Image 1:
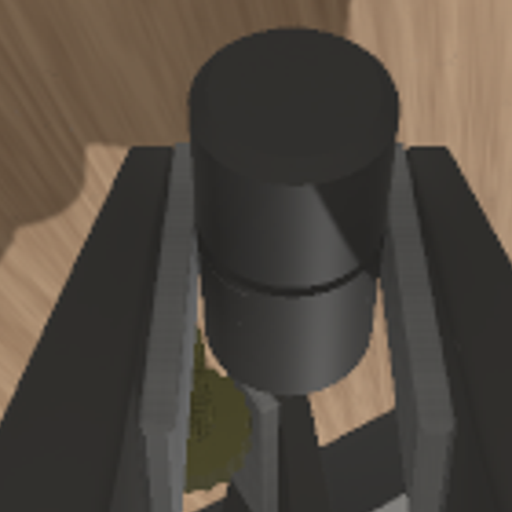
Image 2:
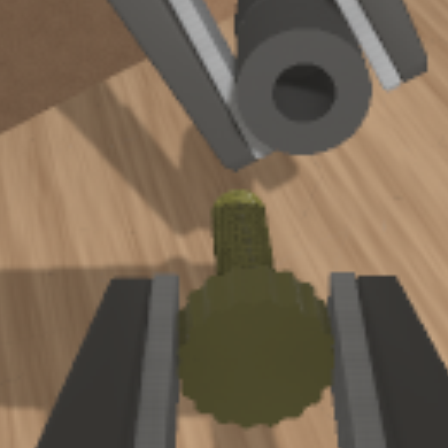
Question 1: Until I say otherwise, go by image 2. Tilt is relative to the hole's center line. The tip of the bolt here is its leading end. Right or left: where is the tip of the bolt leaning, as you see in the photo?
left

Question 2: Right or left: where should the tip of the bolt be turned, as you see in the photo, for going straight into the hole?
right

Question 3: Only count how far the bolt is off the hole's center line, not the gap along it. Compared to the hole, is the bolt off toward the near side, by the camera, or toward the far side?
Toward the far side, 8.8 mm.

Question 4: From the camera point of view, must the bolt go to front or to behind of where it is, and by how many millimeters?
To front, 8.8 mm

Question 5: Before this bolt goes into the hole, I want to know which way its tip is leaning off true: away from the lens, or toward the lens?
Toward the lens

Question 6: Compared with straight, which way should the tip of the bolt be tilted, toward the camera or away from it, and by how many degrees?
Away from the camera, 4.2°

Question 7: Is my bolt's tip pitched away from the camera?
No.

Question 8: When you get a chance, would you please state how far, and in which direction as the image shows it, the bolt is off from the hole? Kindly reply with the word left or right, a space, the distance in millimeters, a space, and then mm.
left 8.3 mm

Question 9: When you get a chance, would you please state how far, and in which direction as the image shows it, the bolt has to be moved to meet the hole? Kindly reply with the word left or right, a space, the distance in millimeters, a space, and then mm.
right 8.3 mm
